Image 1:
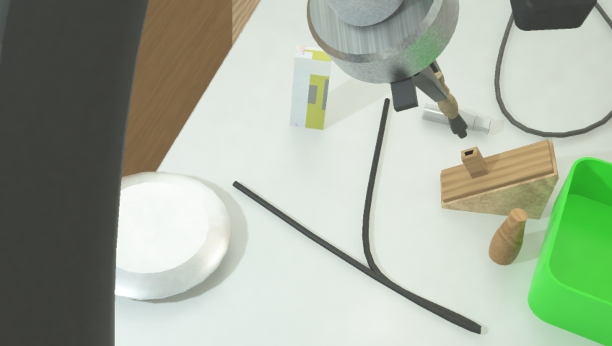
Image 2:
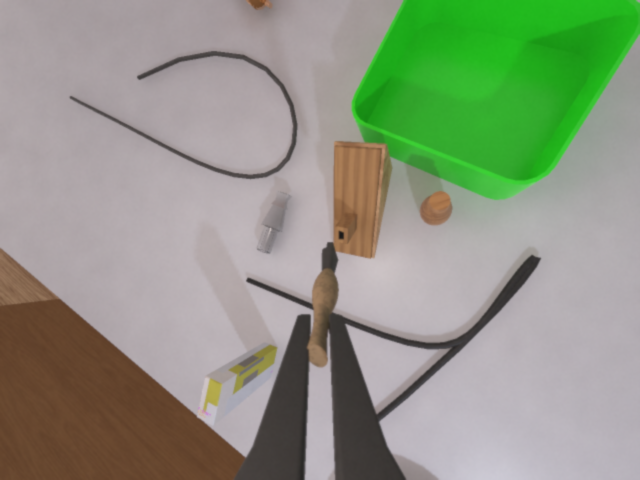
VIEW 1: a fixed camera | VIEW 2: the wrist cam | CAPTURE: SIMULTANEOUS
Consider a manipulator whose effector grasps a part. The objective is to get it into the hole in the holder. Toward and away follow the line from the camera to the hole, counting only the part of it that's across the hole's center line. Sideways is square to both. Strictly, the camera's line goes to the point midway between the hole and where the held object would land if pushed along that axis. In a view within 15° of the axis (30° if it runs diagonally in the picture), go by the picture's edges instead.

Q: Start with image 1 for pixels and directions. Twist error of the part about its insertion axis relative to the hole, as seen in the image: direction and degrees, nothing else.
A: counterclockwise 19°
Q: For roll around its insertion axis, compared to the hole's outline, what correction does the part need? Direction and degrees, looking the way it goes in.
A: Clockwise 19°
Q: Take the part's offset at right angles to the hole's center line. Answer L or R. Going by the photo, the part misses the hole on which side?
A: R
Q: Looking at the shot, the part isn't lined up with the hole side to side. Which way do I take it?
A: Left
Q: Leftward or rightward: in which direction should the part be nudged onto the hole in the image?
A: Leftward
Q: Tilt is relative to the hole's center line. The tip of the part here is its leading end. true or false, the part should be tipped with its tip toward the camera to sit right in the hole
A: true
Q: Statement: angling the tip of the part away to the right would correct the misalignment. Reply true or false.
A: true
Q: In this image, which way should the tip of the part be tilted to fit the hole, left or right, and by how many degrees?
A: Right, 2 degrees
